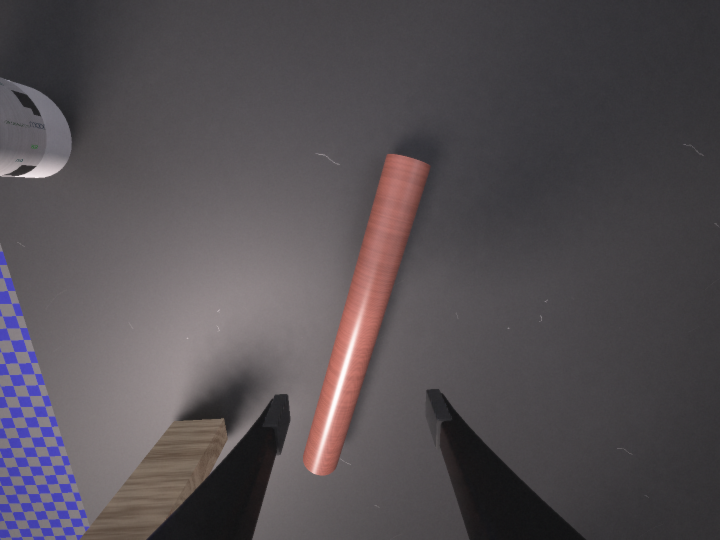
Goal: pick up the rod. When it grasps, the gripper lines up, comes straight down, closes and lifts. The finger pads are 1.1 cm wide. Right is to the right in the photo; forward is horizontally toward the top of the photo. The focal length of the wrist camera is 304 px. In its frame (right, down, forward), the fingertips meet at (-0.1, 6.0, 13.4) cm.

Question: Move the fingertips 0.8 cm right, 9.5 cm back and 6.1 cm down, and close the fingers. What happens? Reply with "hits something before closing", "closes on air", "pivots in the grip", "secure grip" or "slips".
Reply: hits something before closing
